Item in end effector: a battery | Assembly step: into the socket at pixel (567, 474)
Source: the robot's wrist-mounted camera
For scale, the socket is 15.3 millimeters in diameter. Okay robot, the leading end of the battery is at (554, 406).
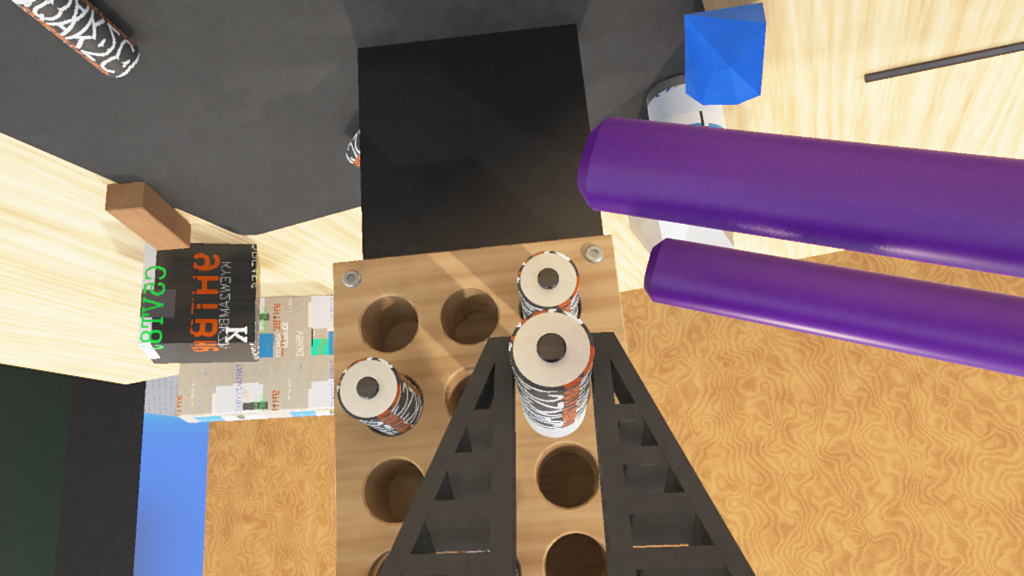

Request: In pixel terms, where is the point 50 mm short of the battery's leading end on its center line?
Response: (551, 348)
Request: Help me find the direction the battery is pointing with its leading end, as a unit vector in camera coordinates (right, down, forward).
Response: [0.06, 0.34, 0.94]
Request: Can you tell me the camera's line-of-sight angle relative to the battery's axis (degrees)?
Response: 11.0°
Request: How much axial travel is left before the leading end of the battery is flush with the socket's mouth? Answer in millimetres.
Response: Unclear from nearly end-on: roughly 0 to 18 mm. A look from the side would settle it.
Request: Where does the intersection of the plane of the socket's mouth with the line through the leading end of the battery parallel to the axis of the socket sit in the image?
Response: (555, 414)
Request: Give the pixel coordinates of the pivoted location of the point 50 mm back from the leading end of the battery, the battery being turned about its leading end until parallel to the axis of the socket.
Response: (550, 362)
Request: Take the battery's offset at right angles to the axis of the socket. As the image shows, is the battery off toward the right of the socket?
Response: No
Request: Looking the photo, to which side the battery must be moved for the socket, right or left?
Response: Right
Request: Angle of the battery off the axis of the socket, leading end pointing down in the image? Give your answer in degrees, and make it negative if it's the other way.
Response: 2.7
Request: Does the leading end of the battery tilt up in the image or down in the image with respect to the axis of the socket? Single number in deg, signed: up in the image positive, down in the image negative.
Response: -2.7
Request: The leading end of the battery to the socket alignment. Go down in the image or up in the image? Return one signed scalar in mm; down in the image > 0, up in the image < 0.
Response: 14.5
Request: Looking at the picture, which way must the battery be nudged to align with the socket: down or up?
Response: Down
